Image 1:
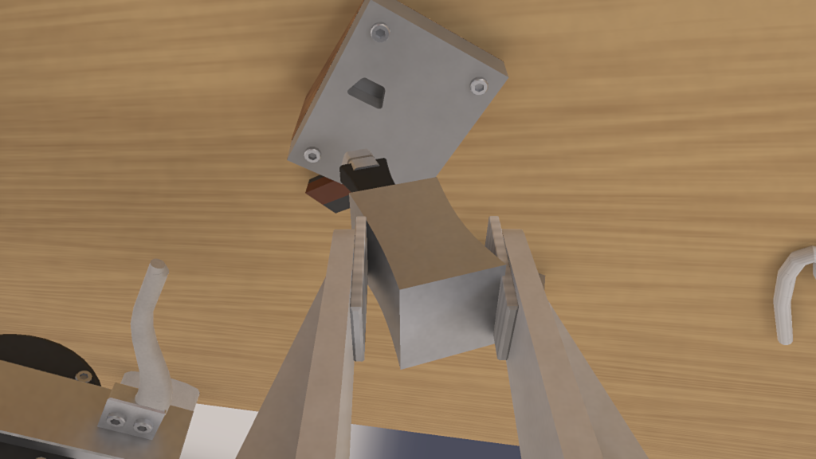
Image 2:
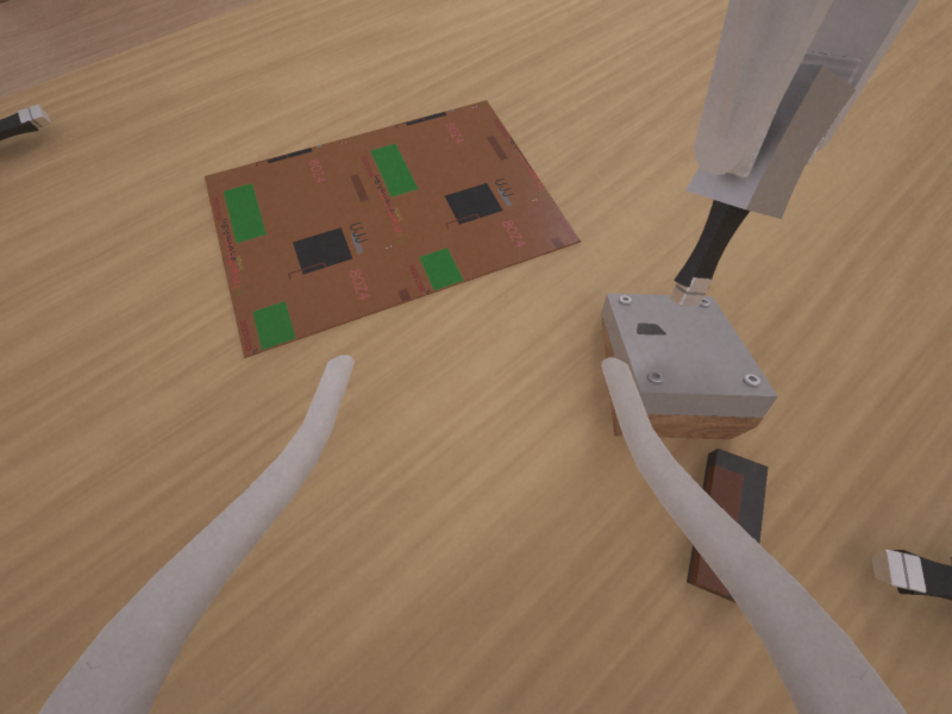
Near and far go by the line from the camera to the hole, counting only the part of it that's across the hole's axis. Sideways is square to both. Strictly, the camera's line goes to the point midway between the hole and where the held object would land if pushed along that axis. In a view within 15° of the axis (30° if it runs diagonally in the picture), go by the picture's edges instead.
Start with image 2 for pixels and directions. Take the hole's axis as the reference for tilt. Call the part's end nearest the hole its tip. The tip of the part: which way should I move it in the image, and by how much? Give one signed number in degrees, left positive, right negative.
-5.4°
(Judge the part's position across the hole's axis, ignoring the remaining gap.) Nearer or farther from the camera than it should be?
nearer
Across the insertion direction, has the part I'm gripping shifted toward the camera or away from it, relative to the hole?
It has shifted toward the camera.
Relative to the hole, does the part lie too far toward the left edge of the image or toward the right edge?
It lies too far toward the right edge.
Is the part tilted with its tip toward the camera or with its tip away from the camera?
It's tilted 18.4° with its tip toward the camera.
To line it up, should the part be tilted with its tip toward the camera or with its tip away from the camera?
Tilt it 18.4° with its tip away from the camera.
